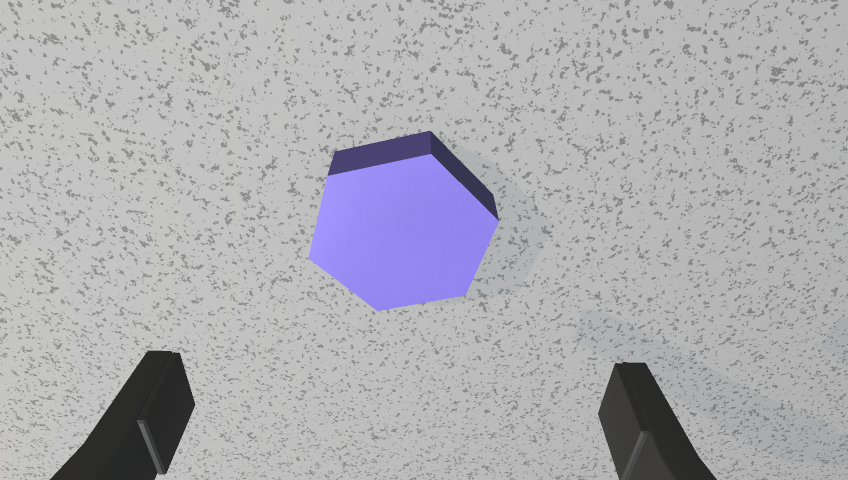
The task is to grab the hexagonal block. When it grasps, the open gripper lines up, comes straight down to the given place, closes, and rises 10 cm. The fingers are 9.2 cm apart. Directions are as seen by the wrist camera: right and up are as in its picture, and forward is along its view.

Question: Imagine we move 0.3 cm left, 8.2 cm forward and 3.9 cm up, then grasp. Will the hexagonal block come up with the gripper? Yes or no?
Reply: Yes
